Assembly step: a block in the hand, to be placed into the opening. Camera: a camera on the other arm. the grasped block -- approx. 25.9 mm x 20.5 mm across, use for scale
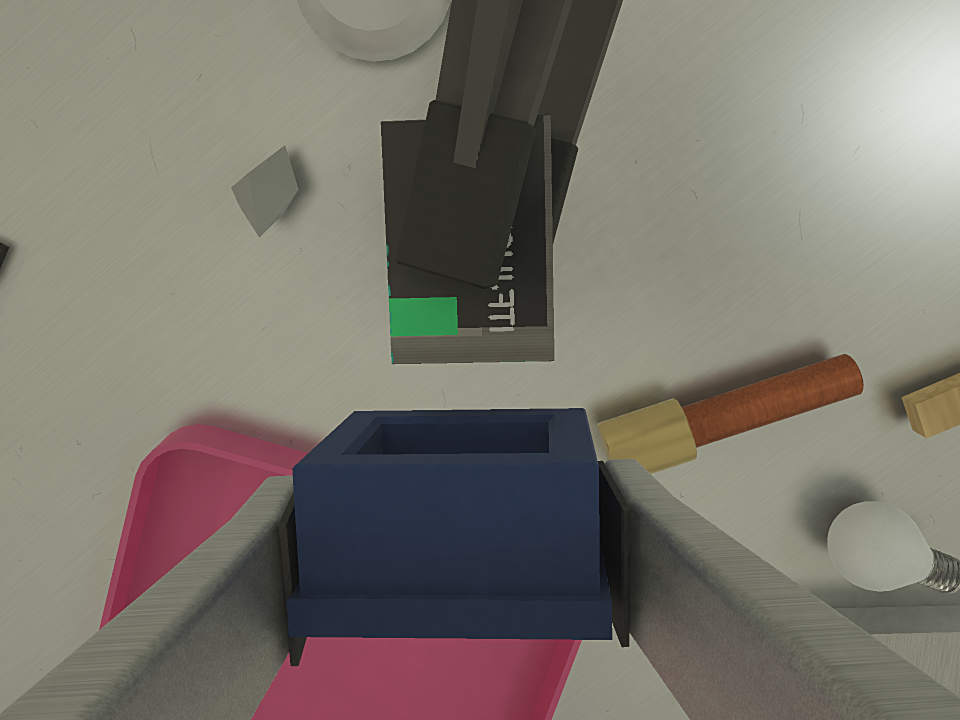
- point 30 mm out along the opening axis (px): [450, 236]

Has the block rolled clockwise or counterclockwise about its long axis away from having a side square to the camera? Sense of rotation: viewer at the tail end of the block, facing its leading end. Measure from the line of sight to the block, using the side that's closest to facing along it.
clockwise

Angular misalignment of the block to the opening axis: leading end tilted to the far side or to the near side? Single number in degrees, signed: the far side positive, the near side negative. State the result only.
0.0

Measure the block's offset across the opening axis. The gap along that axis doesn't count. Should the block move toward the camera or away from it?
toward

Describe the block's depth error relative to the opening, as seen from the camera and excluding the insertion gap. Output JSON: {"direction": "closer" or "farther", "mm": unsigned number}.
{"direction": "farther", "mm": 14.8}

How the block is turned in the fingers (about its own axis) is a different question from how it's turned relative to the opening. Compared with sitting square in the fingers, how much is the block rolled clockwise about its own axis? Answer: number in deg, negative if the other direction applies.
-14.7

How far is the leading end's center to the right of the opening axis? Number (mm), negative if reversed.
3.6

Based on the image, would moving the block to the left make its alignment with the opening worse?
No
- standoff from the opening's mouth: 10.2 mm
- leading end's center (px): [476, 353]
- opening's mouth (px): [457, 432]
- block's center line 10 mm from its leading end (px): [475, 295]
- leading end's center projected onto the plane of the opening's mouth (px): [478, 412]
